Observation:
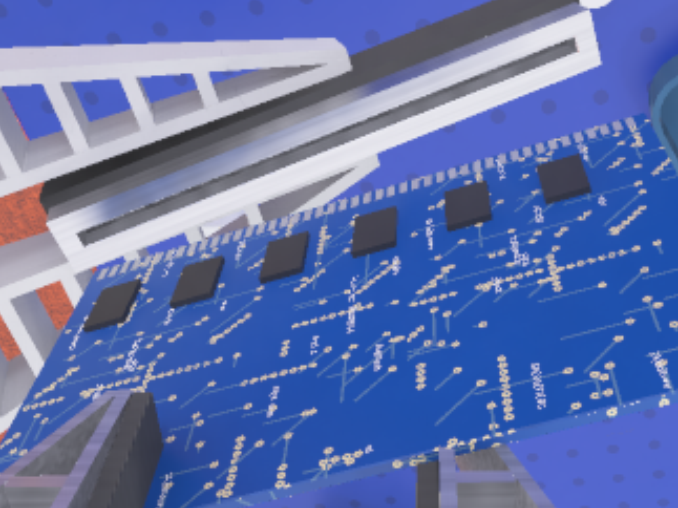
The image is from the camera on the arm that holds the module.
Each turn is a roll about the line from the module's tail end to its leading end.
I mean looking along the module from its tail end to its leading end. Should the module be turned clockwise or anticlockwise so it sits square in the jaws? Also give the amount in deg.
17.0 degrees clockwise
